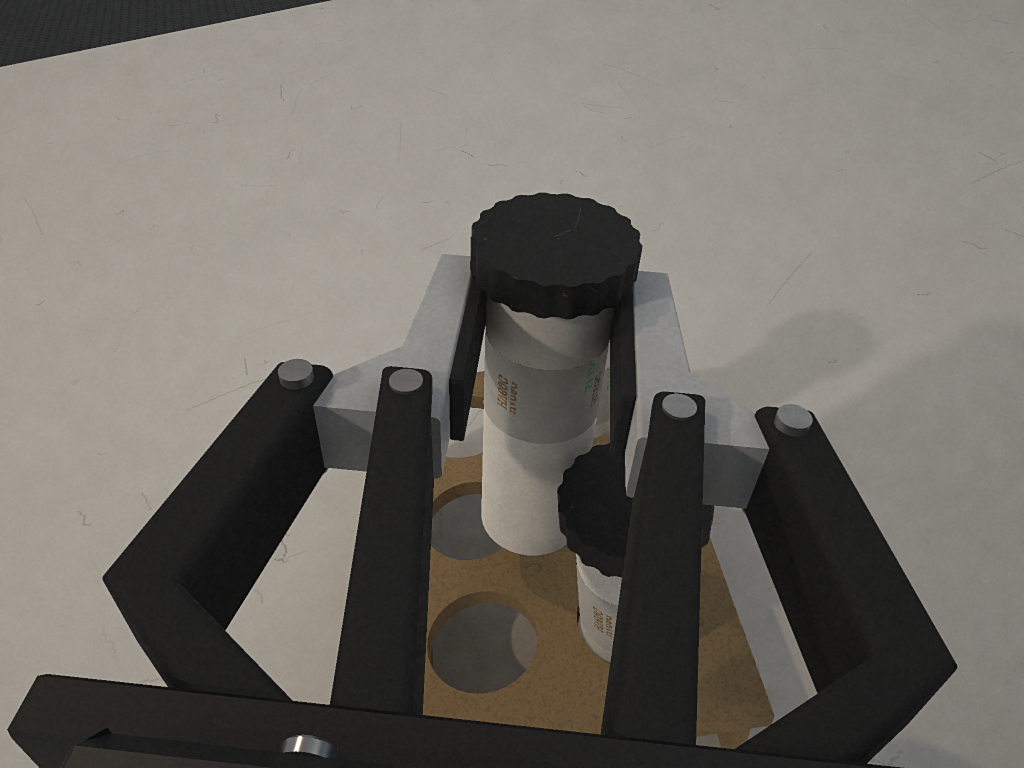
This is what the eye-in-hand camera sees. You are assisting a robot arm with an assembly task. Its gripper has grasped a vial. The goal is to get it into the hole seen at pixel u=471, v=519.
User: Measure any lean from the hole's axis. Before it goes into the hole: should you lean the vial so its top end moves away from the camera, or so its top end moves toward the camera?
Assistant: away
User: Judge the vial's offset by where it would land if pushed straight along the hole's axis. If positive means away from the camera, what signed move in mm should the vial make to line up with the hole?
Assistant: +10.2 mm
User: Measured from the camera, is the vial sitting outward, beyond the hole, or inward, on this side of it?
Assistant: Inward
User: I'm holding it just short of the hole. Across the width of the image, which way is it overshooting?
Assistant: To the right.
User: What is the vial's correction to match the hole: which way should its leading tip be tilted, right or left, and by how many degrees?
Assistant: Right, 8 degrees
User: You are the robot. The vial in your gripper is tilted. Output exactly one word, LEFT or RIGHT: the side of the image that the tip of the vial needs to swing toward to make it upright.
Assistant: RIGHT
